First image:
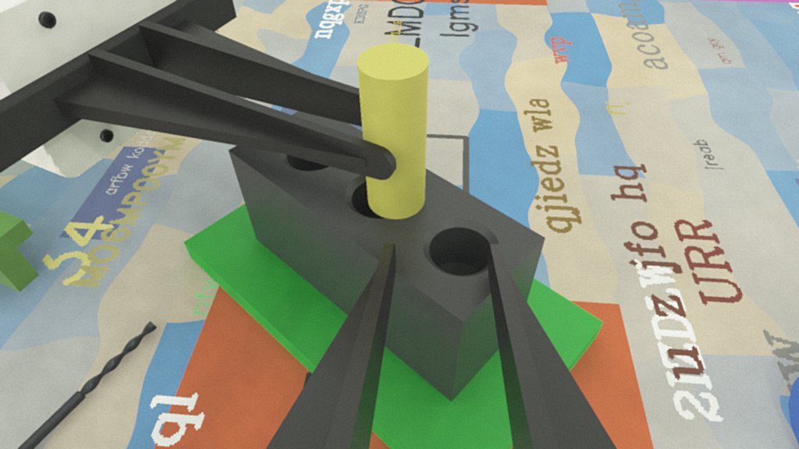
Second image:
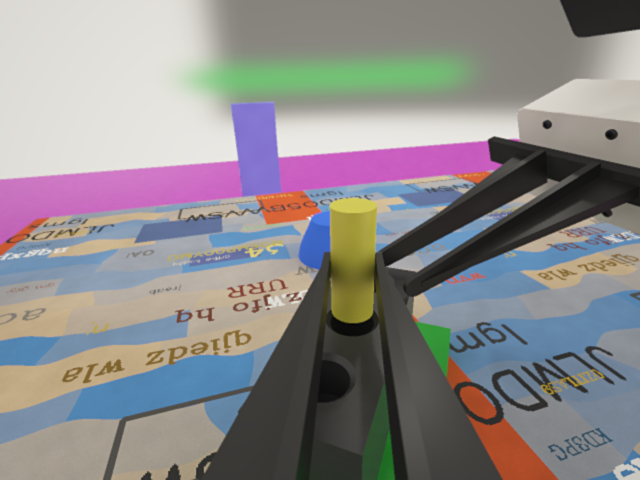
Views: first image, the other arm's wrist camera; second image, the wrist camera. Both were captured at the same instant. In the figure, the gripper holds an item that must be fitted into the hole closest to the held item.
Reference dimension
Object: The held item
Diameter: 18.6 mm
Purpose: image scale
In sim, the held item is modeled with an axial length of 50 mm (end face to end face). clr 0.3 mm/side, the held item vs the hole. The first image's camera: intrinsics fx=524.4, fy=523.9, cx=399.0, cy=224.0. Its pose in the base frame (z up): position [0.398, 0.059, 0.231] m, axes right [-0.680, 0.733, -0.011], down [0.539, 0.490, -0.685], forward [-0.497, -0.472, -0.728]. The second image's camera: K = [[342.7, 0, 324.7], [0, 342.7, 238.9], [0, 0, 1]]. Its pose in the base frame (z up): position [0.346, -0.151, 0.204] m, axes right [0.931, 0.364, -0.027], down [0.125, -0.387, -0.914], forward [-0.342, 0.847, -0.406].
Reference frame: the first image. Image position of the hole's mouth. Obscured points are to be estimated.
(379, 193)

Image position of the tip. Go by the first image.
(396, 198)

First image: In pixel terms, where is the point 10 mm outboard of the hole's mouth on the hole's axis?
(378, 170)

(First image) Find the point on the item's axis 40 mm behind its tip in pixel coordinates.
(393, 93)

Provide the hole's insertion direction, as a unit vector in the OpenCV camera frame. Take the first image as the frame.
[0.01, 0.68, 0.73]

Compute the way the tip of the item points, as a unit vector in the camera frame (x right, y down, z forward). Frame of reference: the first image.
[0.01, 0.68, 0.73]

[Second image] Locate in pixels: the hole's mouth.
(352, 318)

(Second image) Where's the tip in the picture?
(352, 310)

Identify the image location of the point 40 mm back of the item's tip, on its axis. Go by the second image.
(353, 228)

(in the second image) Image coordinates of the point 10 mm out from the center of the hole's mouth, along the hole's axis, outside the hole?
(352, 299)

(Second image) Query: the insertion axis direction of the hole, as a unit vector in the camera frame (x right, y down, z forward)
[0.03, 0.91, 0.41]

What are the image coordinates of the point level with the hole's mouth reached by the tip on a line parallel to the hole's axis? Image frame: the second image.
(352, 310)

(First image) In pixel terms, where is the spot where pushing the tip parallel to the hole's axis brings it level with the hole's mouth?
(396, 199)

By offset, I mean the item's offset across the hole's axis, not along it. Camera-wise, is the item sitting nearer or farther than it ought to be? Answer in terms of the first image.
nearer

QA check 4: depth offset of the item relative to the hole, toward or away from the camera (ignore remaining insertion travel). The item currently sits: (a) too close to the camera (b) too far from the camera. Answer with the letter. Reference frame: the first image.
a

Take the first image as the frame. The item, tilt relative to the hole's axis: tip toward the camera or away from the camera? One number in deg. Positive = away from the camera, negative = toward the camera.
0.1

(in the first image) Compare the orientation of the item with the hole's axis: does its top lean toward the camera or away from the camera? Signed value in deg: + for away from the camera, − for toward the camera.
-0.1

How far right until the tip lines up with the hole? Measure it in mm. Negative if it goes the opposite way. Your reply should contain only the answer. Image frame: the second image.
-0.1

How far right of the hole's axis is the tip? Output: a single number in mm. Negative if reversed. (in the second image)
0.1
